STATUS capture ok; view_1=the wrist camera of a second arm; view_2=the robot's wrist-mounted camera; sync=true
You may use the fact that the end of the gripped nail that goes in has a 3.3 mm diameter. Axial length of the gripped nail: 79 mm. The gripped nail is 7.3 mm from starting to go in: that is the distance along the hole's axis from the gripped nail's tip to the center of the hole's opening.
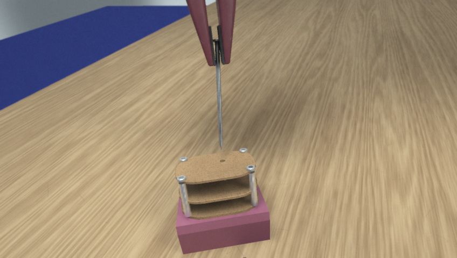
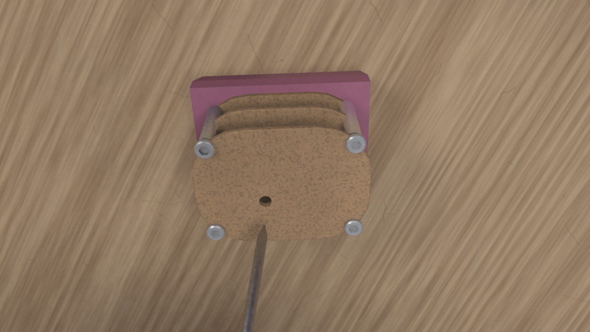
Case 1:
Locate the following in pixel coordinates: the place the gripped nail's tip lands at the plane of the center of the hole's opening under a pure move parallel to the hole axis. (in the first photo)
(222, 158)
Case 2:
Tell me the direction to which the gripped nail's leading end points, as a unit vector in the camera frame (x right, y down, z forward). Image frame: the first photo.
[0.04, 0.99, 0.12]
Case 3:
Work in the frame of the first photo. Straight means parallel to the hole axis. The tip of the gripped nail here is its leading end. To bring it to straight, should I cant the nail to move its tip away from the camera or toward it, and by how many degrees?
Tip away from the camera, 10.8°
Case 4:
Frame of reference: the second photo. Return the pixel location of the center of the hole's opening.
(265, 201)
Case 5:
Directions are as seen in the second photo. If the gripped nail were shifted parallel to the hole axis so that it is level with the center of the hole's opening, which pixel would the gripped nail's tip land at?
(265, 212)
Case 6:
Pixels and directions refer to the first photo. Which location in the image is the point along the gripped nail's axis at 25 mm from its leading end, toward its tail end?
(219, 116)
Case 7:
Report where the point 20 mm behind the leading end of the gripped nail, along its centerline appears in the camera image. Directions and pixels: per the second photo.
(256, 275)
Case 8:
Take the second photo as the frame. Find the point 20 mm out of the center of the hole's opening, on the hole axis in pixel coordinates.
(263, 239)
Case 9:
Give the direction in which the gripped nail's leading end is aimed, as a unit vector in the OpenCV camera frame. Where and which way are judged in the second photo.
[0.08, -0.65, 0.75]
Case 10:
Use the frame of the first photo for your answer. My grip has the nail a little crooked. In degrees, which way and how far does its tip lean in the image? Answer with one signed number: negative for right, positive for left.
5.2°
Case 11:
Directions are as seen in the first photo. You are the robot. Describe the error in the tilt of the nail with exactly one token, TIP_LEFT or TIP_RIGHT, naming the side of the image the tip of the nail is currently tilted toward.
TIP_LEFT
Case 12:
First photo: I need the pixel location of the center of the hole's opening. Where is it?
(222, 160)
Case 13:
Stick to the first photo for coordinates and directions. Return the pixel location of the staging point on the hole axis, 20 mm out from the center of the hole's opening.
(219, 135)
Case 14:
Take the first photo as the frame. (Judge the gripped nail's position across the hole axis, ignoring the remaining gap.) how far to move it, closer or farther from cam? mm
closer, 4.3 mm
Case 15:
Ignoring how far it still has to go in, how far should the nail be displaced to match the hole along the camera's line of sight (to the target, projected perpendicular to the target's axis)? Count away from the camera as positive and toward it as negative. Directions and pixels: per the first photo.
-4.3 mm
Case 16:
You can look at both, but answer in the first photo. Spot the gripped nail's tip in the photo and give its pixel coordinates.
(221, 149)
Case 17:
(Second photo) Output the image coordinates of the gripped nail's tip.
(264, 225)
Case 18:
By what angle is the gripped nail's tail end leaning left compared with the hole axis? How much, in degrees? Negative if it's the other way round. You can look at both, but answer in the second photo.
4.4
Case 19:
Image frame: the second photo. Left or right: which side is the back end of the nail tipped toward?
Left
